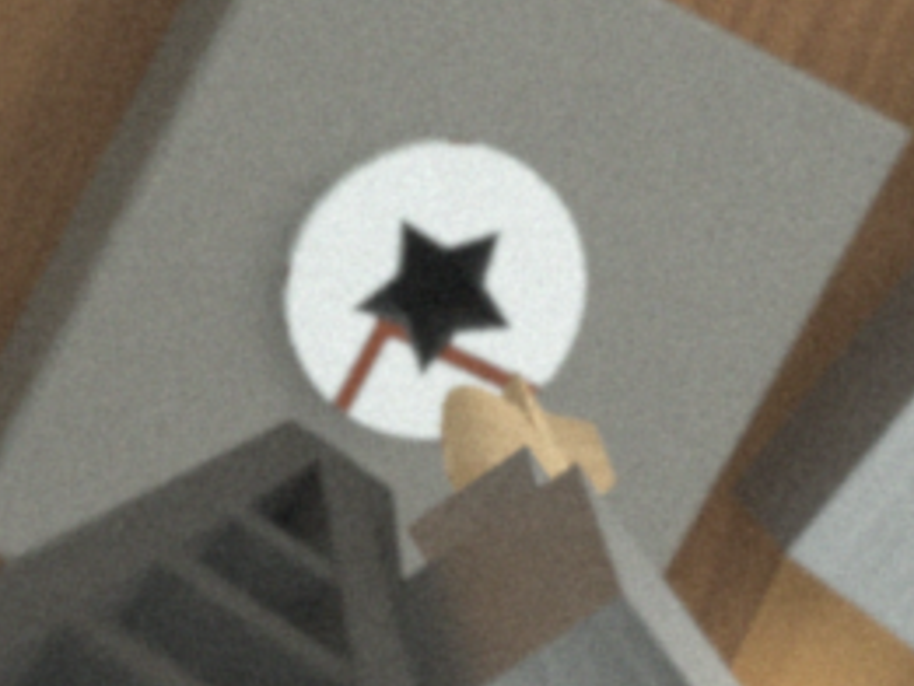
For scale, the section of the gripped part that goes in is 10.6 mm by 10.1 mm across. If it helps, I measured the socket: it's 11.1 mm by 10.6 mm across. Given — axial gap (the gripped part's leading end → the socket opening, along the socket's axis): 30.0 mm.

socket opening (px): x=438, y=292
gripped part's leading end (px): x=514, y=446
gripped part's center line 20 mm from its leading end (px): x=538, y=530
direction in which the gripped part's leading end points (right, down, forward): [-0.04, -0.21, 0.98]
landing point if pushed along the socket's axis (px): x=415, y=321
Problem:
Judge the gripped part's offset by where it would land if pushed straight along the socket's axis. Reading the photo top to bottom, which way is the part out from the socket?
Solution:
Toward the bottom
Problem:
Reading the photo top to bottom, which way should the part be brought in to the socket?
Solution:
Toward the top
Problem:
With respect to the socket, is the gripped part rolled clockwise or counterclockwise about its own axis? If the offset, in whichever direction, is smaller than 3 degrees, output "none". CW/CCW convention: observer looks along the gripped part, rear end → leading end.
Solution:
clockwise
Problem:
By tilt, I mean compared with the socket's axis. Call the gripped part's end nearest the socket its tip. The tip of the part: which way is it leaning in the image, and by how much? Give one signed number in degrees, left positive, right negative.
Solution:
-11°
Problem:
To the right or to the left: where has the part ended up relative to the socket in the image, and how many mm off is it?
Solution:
To the left, 1.8 mm
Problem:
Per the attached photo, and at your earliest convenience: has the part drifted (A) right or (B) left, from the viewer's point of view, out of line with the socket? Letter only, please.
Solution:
B
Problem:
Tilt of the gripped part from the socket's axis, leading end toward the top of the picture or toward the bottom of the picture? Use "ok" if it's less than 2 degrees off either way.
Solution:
down
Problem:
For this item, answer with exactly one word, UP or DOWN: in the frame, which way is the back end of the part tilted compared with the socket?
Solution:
UP
